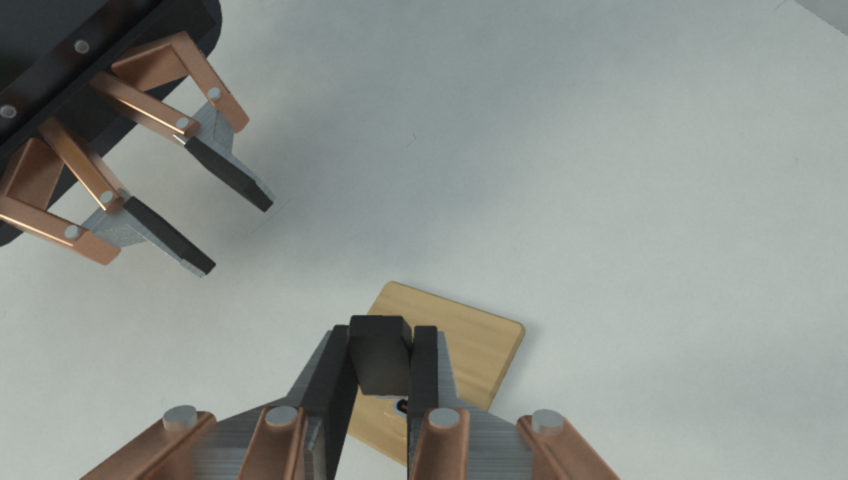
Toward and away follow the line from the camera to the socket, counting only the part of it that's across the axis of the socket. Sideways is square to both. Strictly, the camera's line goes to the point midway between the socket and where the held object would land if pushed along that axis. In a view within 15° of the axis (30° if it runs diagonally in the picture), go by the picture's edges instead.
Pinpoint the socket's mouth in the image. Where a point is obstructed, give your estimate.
(411, 409)
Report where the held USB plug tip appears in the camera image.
(390, 394)
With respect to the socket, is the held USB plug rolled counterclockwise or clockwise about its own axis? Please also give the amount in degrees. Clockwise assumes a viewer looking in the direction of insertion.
Counterclockwise, 29.2°
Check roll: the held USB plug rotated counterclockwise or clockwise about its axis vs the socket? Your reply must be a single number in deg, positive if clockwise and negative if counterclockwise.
-29.2
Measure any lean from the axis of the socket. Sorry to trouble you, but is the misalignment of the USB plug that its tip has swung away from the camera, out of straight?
Yes
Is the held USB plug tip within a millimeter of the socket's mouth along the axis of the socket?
No
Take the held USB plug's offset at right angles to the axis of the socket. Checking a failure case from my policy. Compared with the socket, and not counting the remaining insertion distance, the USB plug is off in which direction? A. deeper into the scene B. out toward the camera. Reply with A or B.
A
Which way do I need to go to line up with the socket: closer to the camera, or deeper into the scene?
Closer to the camera.
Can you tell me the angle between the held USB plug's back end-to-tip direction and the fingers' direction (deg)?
47.4°
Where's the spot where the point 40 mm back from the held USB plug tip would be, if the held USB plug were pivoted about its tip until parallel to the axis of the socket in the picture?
(305, 313)
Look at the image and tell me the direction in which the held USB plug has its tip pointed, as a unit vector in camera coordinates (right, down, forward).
[0.01, 0.54, 0.84]
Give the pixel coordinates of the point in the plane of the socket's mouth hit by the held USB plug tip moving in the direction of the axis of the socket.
(403, 405)
